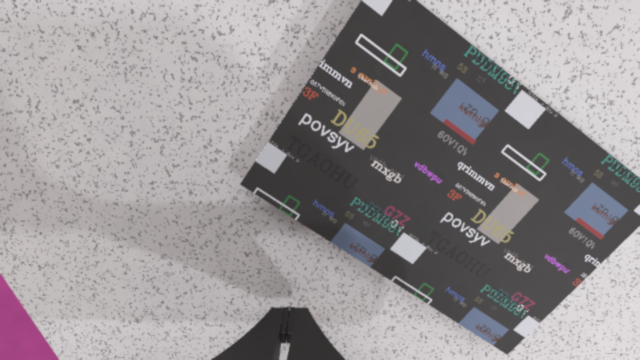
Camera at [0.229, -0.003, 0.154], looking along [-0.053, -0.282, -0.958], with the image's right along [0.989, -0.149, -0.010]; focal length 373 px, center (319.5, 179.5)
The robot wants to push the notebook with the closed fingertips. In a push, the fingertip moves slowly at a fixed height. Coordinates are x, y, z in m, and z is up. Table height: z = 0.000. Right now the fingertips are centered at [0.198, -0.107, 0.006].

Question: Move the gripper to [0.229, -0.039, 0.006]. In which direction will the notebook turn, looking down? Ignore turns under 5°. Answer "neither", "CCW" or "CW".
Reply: CW

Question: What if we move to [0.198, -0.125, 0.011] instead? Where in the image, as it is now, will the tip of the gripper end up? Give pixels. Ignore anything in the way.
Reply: [295, 351]

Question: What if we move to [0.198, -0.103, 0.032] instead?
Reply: [282, 342]
